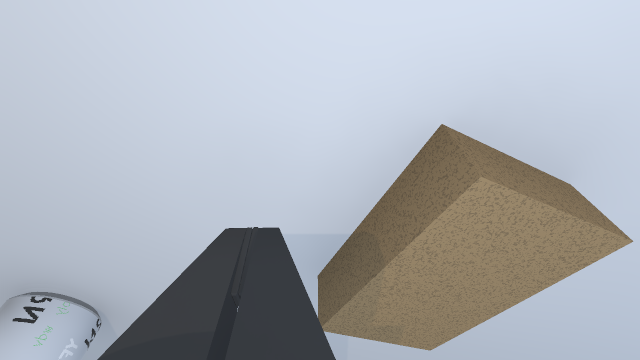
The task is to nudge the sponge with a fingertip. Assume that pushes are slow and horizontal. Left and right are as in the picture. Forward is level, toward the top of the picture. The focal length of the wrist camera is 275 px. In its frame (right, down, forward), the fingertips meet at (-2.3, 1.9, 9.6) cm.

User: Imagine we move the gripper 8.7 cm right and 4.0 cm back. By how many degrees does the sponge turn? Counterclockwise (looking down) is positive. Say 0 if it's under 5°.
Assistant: 0

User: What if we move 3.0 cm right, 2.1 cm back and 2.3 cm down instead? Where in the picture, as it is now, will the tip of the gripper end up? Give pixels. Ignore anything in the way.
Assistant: (333, 223)

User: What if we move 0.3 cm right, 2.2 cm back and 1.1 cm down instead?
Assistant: (274, 246)

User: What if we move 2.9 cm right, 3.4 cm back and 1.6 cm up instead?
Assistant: (336, 321)

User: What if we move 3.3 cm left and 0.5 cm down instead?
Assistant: (165, 224)

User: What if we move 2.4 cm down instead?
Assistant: (264, 188)
